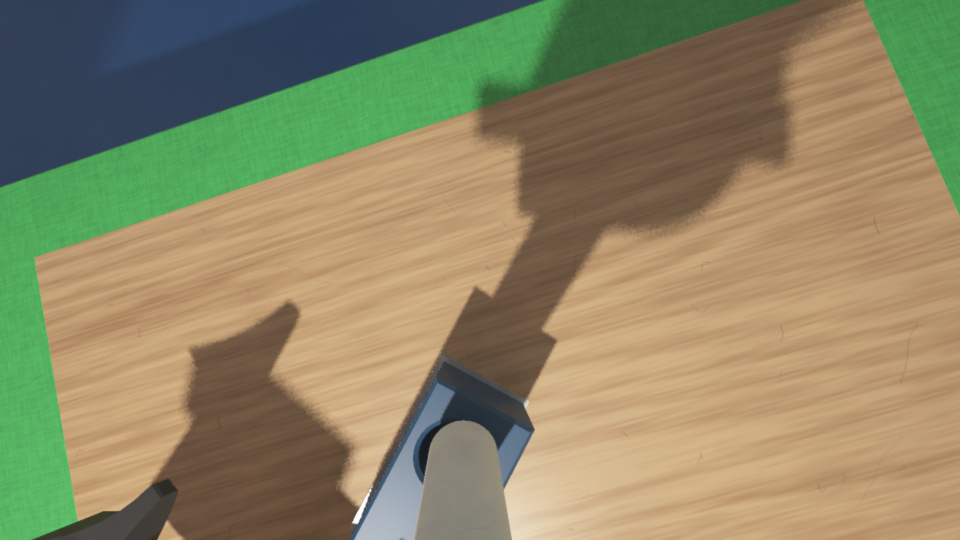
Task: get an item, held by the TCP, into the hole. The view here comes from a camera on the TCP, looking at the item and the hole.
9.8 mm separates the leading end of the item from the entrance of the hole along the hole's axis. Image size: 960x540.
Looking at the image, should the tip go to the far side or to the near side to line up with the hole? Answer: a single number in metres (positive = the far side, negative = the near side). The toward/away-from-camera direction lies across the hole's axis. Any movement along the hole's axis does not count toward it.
0.0052
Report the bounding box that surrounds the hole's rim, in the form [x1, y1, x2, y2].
[418, 423, 486, 492]
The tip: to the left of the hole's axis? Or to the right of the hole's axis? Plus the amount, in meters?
right, 0.0043 m
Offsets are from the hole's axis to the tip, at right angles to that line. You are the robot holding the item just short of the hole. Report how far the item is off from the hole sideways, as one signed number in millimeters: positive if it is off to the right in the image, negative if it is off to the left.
+4.3 mm
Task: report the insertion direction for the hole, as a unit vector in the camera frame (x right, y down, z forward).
[-0.01, 0.05, 1.00]
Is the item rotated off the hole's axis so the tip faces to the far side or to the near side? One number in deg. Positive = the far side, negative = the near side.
-5
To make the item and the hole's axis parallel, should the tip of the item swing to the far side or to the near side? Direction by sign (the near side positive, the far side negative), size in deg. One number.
-5
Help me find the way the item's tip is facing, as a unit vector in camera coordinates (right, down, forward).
[-0.03, -0.03, 1.00]
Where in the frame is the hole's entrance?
x=452, y=457
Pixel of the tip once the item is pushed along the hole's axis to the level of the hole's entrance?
x=463, y=446
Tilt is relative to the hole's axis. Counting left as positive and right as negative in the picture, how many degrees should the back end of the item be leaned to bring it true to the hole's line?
2°
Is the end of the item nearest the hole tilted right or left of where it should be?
left
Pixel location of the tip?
x=463, y=453
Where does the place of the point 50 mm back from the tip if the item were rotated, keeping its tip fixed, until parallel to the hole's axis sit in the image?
x=459, y=504
